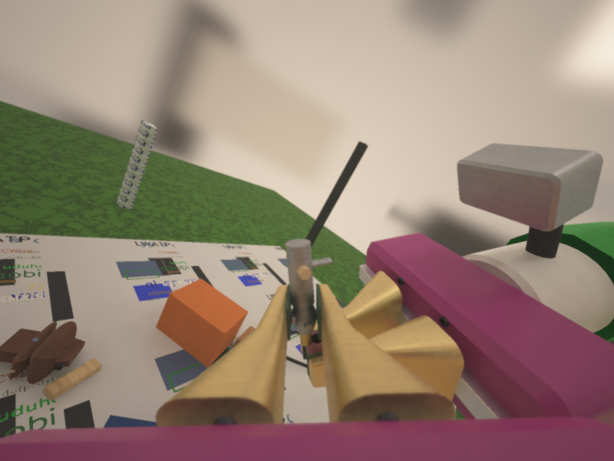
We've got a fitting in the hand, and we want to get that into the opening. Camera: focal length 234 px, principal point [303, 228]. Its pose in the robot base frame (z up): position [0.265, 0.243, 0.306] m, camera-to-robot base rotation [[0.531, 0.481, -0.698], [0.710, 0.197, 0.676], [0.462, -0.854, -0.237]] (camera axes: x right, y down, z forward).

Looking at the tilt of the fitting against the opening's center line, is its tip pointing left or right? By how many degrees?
right, 3°
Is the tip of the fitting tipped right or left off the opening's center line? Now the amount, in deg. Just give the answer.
right, 3°
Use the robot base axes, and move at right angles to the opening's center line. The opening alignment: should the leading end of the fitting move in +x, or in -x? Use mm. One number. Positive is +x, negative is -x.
+1
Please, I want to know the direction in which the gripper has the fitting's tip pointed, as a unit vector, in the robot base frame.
[0.32, 0.42, -0.85]
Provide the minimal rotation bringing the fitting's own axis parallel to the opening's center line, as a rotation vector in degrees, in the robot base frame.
[3, 8, 5]
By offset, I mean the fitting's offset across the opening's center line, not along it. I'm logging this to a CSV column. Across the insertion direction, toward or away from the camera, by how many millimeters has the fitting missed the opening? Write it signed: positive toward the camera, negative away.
3
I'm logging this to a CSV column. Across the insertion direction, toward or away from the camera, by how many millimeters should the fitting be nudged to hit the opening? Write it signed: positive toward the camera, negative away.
-3
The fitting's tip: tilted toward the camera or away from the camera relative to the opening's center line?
toward
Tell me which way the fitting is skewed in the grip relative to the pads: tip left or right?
right
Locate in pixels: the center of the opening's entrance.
[316, 338]
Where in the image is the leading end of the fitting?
[306, 342]
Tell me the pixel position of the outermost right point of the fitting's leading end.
[312, 341]
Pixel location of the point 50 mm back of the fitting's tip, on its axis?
[298, 249]
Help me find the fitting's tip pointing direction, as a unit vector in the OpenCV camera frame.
[0.08, 0.96, 0.27]
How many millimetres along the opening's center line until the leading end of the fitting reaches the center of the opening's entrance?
1 mm
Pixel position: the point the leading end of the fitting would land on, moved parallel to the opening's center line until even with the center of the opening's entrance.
[306, 343]
